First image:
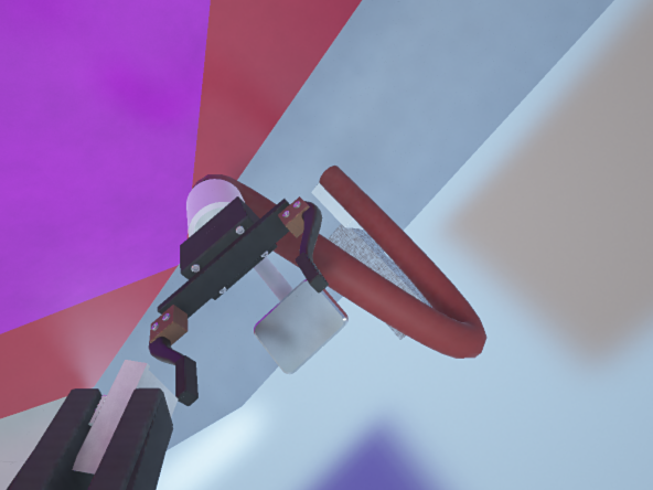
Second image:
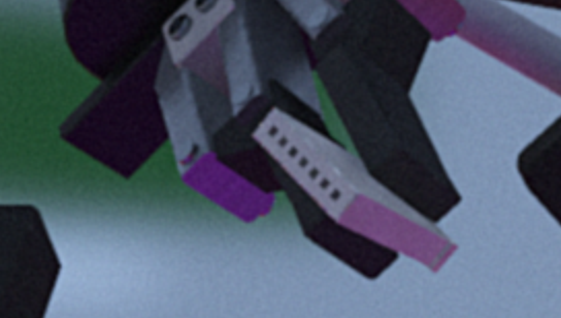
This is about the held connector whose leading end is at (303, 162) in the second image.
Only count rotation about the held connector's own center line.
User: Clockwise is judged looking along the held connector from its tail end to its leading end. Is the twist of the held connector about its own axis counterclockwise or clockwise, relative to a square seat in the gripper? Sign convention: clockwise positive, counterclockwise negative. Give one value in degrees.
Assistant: 9
